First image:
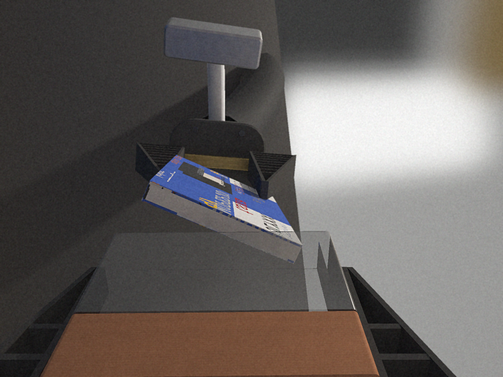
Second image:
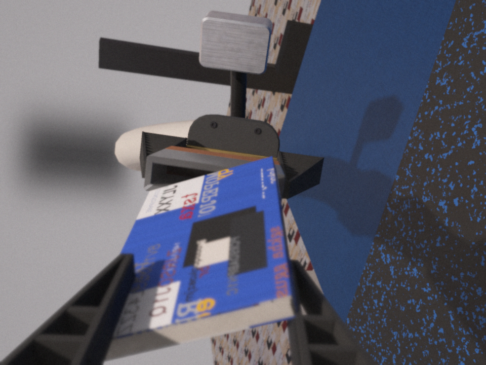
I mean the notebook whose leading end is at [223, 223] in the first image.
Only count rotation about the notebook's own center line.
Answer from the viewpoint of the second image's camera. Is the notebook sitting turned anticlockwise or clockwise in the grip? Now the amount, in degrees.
anticlockwise, 19.5 degrees
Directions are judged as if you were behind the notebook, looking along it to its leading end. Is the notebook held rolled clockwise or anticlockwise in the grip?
anticlockwise
